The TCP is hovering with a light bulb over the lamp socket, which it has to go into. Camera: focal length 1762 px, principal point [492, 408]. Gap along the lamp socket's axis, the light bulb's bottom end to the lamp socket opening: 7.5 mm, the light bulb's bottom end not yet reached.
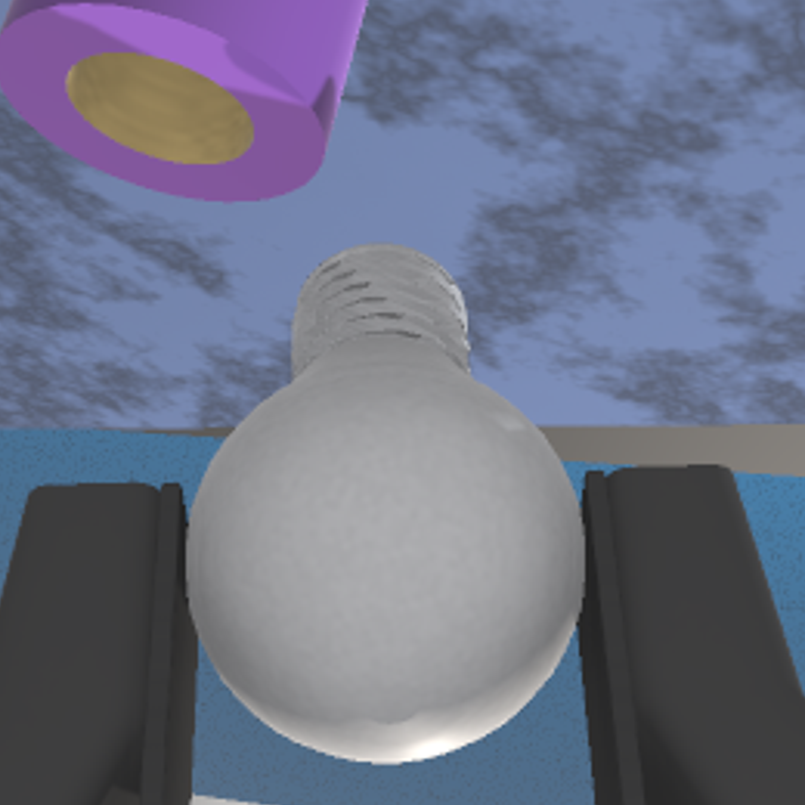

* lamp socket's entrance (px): [160, 111]
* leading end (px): [379, 312]
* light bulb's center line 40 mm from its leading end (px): [389, 662]
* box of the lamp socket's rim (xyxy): [66, 52, 254, 164]
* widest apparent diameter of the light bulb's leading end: 167 px
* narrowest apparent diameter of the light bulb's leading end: 140 px
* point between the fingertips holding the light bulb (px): [386, 531]
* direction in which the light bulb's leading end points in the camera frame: [-0.07, -0.59, 0.81]
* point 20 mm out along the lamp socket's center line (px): [85, 341]
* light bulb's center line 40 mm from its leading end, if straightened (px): [257, 802]
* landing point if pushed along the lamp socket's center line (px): [399, 233]
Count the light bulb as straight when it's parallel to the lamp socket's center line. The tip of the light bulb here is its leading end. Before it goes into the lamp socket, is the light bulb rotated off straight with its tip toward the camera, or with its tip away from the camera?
It's rotated with its tip away from the camera.
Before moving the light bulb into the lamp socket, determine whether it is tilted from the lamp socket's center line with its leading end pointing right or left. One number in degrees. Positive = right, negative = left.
-5.9
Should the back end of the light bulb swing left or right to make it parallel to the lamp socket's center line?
left
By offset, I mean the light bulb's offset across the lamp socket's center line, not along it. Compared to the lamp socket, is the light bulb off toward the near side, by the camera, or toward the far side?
Toward the far side, 8 mm.
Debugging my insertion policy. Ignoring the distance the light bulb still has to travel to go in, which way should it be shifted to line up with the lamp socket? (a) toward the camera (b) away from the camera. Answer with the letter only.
a
